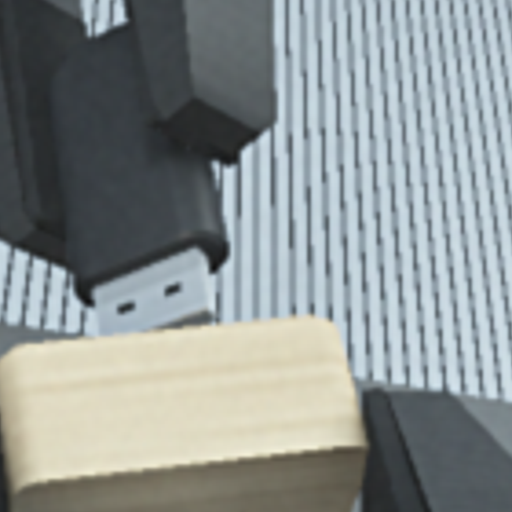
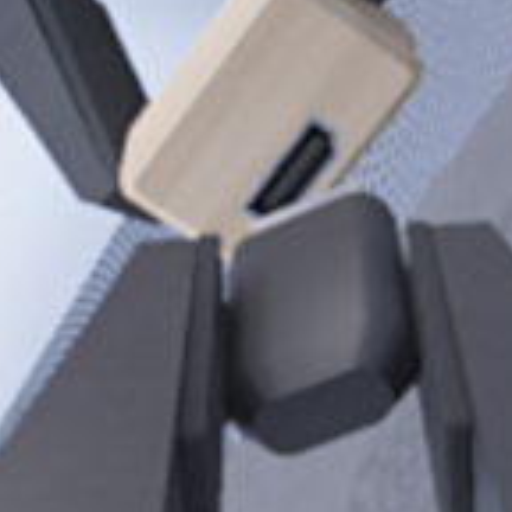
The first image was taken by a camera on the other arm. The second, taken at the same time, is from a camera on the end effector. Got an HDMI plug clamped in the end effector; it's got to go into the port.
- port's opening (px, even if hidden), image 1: (182, 407)
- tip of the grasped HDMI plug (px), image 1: (162, 337)
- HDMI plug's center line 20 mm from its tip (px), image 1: (139, 204)
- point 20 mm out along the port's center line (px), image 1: (153, 265)
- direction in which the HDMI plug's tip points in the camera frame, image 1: [0.13, 0.86, -0.50]
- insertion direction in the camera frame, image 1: [0.16, 0.85, -0.50]
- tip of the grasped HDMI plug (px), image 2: (312, 216)
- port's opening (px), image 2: (293, 175)
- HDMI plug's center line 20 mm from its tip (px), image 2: (316, 288)
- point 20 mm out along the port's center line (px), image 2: (298, 236)
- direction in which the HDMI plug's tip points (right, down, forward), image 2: [0.04, -0.42, 0.91]
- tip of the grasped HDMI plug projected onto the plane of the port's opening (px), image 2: (308, 183)
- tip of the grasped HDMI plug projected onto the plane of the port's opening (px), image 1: (178, 417)
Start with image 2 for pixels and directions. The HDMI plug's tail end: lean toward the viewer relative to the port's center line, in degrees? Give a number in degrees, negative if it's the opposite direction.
-1
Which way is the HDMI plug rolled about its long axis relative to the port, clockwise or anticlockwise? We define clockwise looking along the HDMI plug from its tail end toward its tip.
clockwise
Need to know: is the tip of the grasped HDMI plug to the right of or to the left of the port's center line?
right
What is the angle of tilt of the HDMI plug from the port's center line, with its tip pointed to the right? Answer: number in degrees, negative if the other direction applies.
1
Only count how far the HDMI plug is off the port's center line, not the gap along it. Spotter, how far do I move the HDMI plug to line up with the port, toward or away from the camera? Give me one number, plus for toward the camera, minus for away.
+1 mm
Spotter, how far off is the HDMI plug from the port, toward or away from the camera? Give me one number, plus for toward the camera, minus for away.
-1 mm
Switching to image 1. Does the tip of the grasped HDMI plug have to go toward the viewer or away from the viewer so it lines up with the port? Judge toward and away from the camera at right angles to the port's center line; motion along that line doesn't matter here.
toward
